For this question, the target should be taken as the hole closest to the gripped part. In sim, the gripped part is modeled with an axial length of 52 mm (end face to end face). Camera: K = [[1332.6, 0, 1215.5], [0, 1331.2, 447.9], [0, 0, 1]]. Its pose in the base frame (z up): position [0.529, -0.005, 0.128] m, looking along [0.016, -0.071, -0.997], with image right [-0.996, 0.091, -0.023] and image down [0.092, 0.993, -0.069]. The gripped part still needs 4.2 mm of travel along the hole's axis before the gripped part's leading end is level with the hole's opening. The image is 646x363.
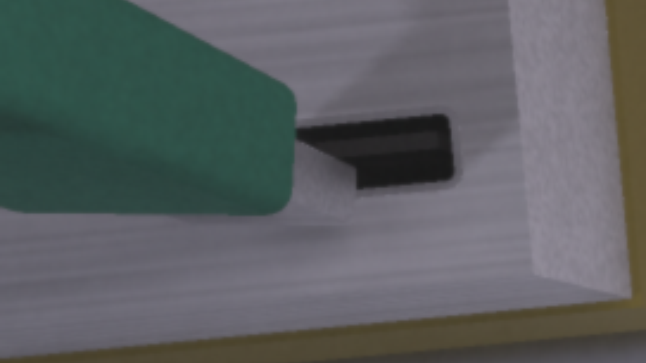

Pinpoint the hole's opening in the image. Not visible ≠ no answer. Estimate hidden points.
(371, 154)
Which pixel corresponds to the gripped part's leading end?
(274, 196)
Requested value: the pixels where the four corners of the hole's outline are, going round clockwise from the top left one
(287, 128), (449, 112), (455, 180), (294, 196)
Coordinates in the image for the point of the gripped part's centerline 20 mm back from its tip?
(55, 109)
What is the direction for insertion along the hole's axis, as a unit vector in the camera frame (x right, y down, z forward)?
[0.02, 0.00, 1.00]
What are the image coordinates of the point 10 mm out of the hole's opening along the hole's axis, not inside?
(279, 123)
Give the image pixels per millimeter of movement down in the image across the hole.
12.8
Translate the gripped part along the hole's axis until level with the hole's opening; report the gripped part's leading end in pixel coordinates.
(313, 206)
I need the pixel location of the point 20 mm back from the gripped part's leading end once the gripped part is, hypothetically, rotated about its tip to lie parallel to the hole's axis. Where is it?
(32, 133)
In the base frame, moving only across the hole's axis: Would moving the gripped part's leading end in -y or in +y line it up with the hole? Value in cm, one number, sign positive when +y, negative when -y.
-0.4
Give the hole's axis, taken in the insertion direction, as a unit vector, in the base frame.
[0.00, -0.07, -1.00]
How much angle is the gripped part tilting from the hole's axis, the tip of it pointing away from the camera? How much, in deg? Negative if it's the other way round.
2
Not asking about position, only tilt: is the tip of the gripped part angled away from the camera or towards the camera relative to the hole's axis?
Away
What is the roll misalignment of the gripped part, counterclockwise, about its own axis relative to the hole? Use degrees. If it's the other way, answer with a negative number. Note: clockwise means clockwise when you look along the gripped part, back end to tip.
-5
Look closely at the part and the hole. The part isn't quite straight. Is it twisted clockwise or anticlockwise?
clockwise
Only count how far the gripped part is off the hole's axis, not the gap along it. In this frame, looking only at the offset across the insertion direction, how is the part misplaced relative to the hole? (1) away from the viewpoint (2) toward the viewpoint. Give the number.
1
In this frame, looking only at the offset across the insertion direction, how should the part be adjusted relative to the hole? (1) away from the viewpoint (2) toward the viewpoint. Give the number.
2
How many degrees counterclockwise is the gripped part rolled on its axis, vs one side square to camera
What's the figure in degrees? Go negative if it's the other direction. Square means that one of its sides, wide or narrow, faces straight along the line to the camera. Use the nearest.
22
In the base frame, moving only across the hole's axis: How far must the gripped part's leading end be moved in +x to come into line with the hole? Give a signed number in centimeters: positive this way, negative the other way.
-0.5
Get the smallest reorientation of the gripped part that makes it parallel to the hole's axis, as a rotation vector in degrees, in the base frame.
[-4, 4, 0]
